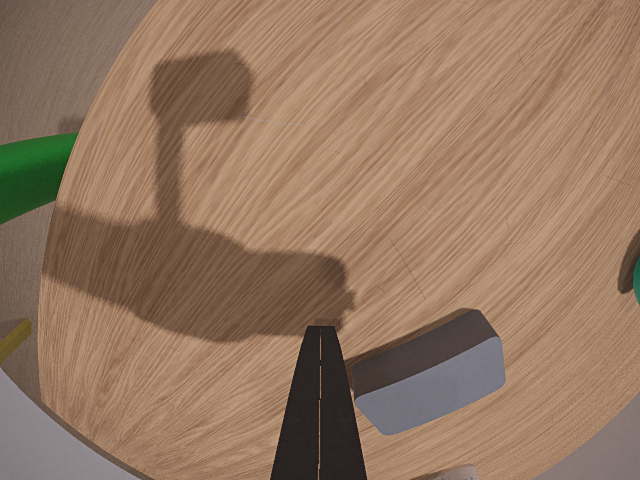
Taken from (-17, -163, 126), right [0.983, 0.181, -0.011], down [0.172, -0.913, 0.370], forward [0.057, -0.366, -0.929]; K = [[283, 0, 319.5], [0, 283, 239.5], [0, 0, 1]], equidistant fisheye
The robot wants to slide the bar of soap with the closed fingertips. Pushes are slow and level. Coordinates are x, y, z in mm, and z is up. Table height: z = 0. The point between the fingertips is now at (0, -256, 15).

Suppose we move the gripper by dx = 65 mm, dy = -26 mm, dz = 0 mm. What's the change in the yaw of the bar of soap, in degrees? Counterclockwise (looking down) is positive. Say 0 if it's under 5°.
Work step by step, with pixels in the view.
The push goes from (320, 332) to (417, 375).
In the view, it goes mostly right.
The center of mass is at (432, 379).
The push's line passes through the center of mass.
Pushing right, through the center of mass, slides it with almost no turn.
Answer: 0

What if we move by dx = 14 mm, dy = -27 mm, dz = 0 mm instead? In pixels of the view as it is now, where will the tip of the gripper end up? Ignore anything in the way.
(336, 370)

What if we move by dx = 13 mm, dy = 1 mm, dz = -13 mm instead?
(345, 318)

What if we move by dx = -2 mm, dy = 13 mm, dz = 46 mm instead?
(320, 386)

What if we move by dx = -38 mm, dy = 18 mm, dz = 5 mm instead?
(245, 295)

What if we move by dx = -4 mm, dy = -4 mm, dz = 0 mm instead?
(312, 337)
